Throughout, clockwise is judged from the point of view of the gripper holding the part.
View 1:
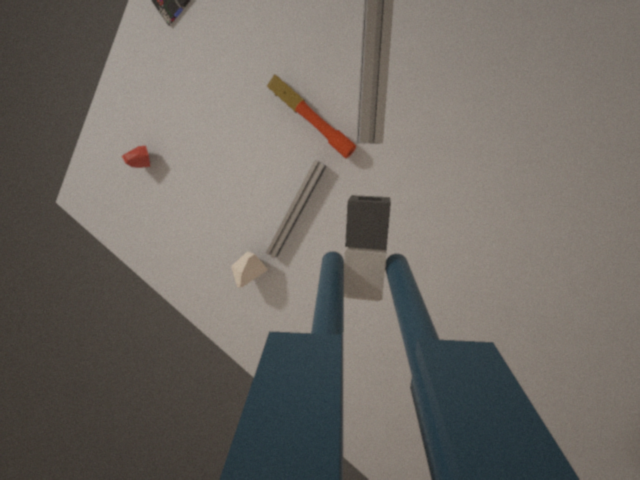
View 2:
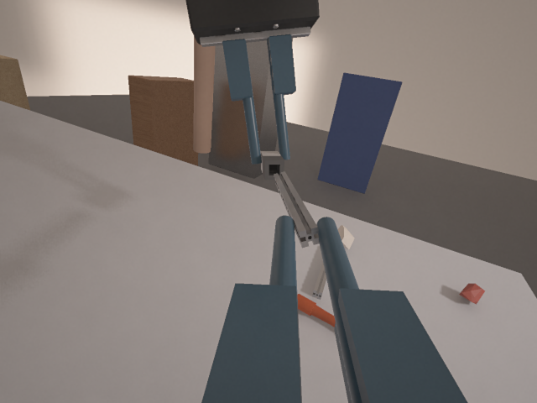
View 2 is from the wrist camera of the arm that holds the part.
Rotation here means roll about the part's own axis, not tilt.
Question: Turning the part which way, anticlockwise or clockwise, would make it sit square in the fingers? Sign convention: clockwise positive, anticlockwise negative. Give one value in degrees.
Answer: 13
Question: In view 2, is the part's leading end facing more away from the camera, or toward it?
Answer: Away
